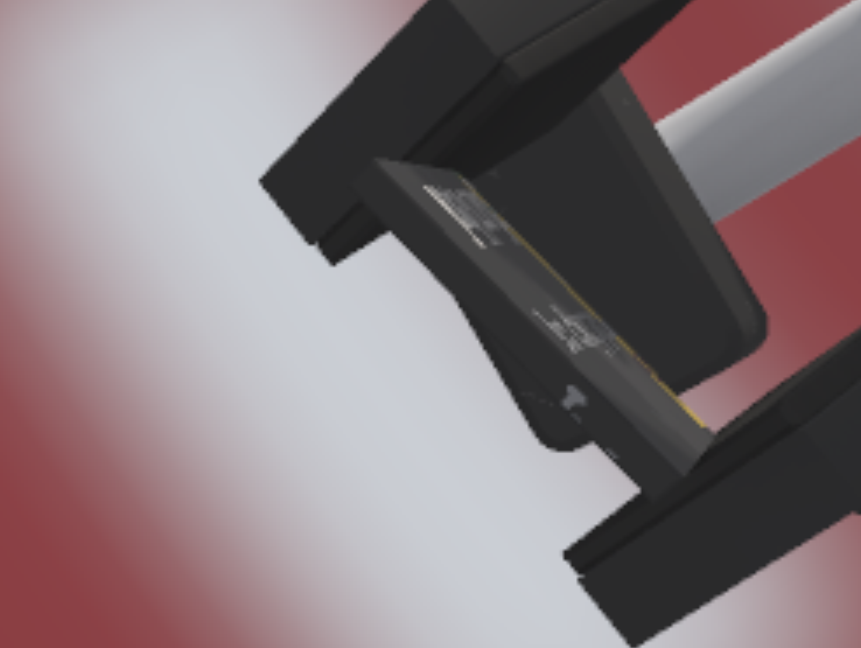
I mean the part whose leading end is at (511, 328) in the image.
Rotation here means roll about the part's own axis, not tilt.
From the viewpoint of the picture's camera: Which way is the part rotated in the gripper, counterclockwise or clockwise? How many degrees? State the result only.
5° counterclockwise
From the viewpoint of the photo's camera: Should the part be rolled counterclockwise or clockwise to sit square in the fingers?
clockwise
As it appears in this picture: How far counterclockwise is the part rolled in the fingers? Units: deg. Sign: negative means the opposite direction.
5
